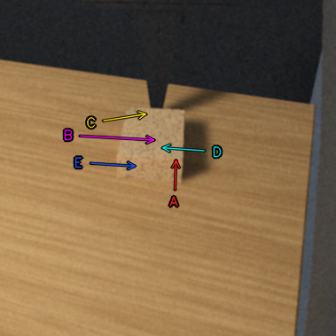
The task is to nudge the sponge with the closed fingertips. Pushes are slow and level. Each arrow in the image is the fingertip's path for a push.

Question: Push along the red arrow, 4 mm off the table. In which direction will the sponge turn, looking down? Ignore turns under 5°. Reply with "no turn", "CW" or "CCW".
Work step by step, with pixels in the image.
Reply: The push goes from (175, 189) to (176, 160).
In the image, it goes mostly up.
The center of mass is at (152, 142). Projected to the push's height, it's at (152, 149).
The push's line passes right of the center of mass.
Pushing up, right of the center of mass, turns it counterclockwise.
Answer: CCW
